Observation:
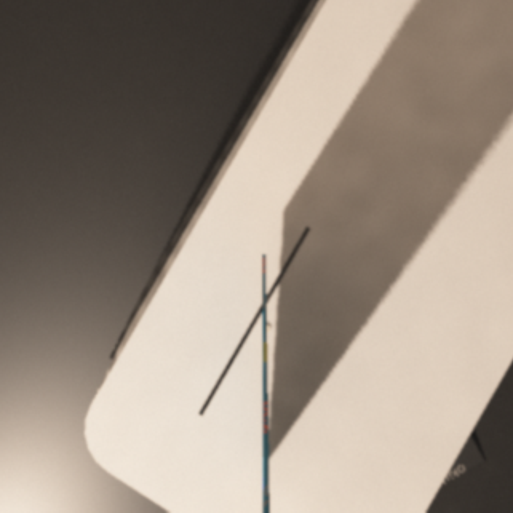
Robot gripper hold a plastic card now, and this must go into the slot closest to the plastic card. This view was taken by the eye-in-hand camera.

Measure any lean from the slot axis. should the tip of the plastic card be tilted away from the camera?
yes
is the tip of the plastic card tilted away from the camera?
no
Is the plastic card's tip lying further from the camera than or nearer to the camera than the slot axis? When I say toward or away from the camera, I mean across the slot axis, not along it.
further
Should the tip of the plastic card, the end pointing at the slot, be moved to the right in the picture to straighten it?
Yes
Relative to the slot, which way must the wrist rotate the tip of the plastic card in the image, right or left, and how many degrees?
Right, 4 degrees
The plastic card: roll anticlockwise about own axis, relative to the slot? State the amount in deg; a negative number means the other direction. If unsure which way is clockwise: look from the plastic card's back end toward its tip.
30
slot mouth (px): (254, 321)
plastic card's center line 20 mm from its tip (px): (264, 415)
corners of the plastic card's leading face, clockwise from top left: (262, 259), (265, 259), (265, 462), (262, 462)
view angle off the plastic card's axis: 32°
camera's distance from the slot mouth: 21.3 cm
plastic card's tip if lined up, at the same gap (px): (253, 327)
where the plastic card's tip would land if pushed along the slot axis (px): (264, 354)
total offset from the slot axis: 8.6 mm
